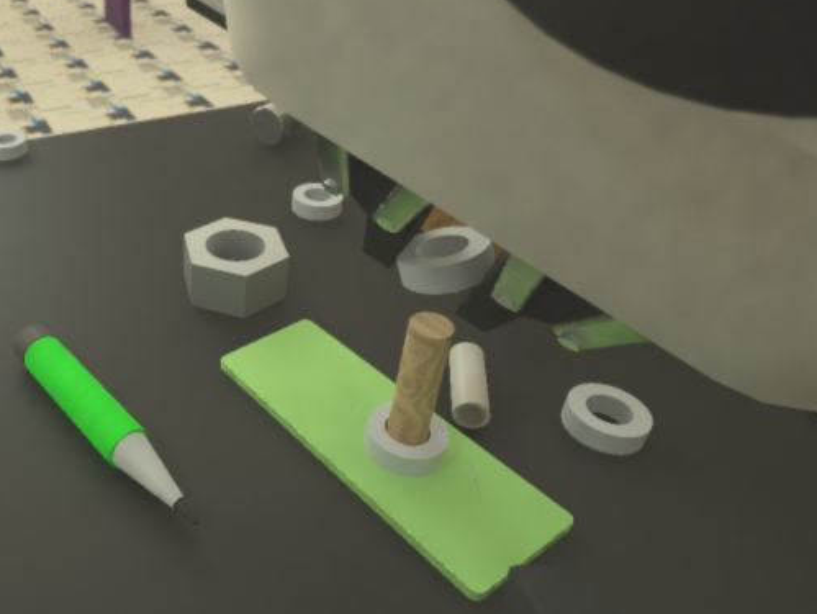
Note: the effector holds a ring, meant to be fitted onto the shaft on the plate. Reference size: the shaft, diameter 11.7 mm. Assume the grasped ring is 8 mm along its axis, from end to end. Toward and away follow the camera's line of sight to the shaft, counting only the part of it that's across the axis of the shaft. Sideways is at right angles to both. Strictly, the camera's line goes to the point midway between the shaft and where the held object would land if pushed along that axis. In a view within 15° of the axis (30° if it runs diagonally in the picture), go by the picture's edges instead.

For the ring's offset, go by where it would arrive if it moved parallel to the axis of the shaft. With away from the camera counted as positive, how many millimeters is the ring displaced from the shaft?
4 mm
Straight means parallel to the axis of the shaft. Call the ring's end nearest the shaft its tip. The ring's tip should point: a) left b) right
a
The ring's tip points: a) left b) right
b
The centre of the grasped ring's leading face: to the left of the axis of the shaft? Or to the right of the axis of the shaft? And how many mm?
1 mm right
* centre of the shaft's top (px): (431, 325)
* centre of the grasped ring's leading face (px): (447, 272)
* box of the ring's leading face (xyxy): [402, 252, 496, 295]
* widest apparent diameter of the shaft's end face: 46 px
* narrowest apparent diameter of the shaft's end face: 25 px
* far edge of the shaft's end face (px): (434, 313)
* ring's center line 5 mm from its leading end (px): (444, 256)
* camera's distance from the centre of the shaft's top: 21.5 cm
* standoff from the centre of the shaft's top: 15 mm
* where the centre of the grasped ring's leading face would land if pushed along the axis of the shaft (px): (437, 316)
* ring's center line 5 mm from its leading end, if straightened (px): (451, 257)
